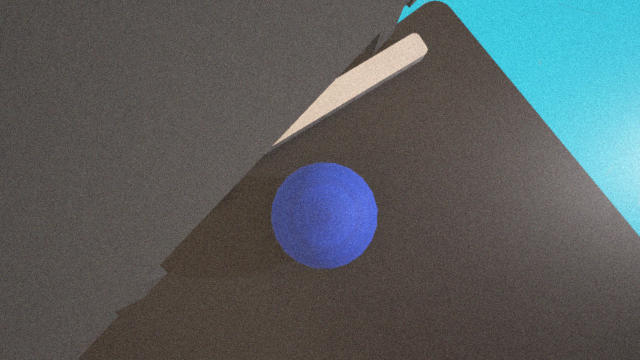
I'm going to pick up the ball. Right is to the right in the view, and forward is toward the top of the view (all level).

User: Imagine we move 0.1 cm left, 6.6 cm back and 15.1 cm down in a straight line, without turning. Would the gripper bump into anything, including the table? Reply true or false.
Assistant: true
